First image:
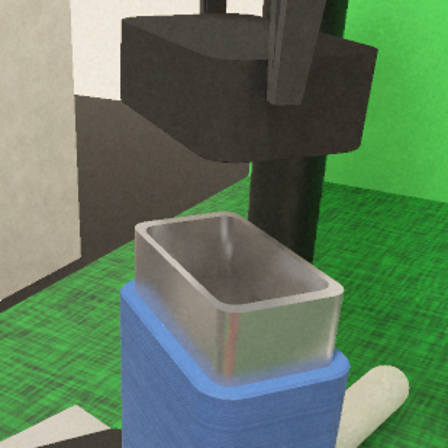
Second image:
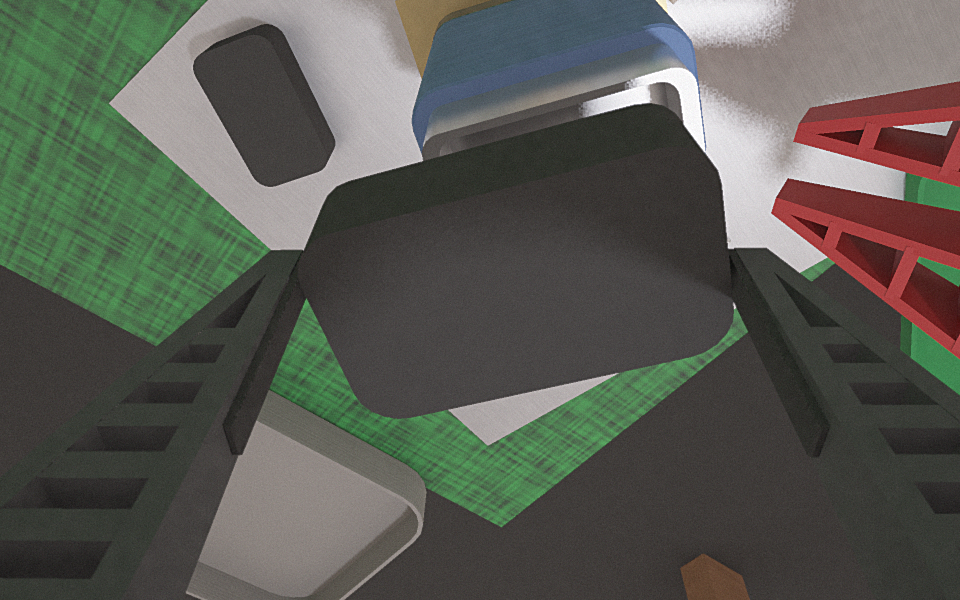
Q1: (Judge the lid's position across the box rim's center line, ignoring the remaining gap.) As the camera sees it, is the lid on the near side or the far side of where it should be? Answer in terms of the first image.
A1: the far side

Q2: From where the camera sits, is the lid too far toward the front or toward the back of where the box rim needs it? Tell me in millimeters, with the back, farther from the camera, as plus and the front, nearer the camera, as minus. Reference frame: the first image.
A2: +10.6 mm

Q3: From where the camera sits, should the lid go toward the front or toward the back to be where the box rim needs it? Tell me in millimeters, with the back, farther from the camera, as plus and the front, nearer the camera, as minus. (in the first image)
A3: -10.6 mm

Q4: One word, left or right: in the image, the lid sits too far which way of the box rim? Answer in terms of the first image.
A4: left
